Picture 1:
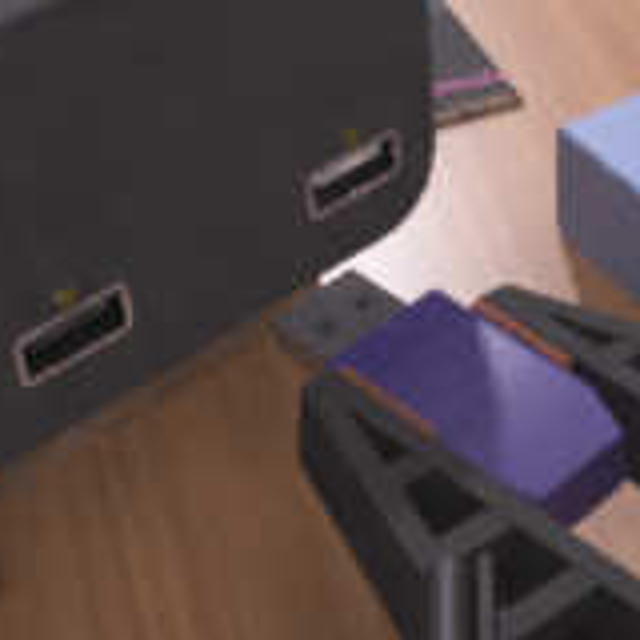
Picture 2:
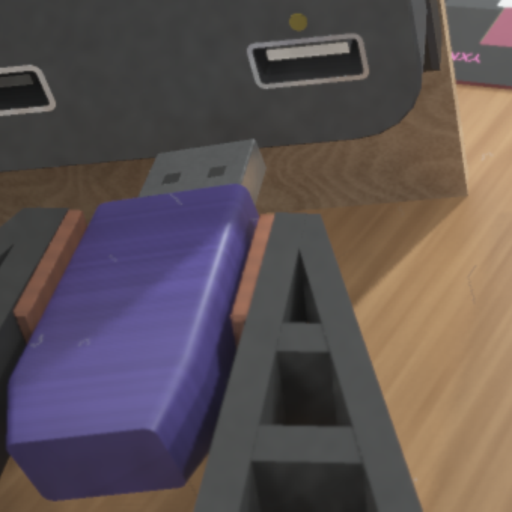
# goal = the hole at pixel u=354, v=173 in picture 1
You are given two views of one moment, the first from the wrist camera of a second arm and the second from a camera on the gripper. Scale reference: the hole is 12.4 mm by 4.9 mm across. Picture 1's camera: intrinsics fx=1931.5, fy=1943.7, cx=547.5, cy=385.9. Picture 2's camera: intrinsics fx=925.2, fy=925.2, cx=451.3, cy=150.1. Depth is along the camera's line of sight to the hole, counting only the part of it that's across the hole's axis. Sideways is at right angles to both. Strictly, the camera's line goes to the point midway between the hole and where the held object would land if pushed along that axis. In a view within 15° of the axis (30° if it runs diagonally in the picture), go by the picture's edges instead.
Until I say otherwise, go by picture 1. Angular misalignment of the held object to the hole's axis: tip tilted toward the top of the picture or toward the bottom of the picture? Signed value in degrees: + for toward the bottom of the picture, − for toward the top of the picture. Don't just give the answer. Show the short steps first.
Tip at (313, 306)
30 mm back along its center line: (502, 437)
If it were straight, that would be at (502, 436)
The difference has a component of 0.8 px toward the bottom of the picture
At about 9.69 px/mm, that's 0.8 / 9.69 = 0.1 mm
Its back end leans asin(0.1 / 30) = 0° that way
Final answer: 0
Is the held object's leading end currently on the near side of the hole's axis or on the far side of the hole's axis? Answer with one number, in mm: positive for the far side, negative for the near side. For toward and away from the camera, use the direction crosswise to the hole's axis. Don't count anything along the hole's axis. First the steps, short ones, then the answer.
Picture 1: tip at (313, 306), hole at (354, 173)
Picture 2: tip at (212, 160), hole at (308, 61)
Let g be the gap along the axis, d the offset away from picture 1's camera, and s the offset downward in picture 1
s ≈ 15.0 mm
In picture 1 it looks 3.7 mm out along the axis: 0.77 g + 0.63 d - 0.03 s = 3.7
In picture 2 it looks -7.6 mm across the axis (right is positive): 0.9 d - 0.45 s = -7.6
Solving: g = 6.2 mm, d = -0.9 mm
Final answer: -0.9
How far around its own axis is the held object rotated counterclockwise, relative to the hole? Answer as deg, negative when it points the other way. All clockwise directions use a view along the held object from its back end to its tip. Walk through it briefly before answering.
Across its tip, its midline runs from (272, 334) to (353, 278)
Matched to the hole, that would run from (271, 331) to (353, 281)
So it's rolled about 4° counterclockwise
Final answer: +4
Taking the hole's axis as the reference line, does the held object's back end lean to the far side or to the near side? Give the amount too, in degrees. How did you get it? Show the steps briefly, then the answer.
Tip at (313, 306)
30 mm back along its center line: (502, 437)
If it were straight, that would be at (502, 436)
The difference has a component of 0.5 px to the far side
At about 5.07 px/mm, that's 0.5 / 5.07 = 0.1 mm
Its back end leans asin(0.1 / 30) = 0° that way
Final answer: 0°
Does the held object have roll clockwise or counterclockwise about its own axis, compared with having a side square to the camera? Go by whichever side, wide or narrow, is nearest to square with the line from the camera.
clockwise
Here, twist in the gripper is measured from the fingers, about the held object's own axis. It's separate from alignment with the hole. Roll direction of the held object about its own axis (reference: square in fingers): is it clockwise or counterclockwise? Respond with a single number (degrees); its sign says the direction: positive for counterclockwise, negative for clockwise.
+12
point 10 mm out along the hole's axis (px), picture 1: (414, 211)
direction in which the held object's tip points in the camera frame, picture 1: [-0.72, -0.47, 0.52]
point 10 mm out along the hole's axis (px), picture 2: (295, 108)
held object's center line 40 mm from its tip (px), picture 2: (103, 450)
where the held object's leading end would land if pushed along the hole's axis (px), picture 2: (223, 130)
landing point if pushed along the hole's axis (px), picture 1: (277, 282)
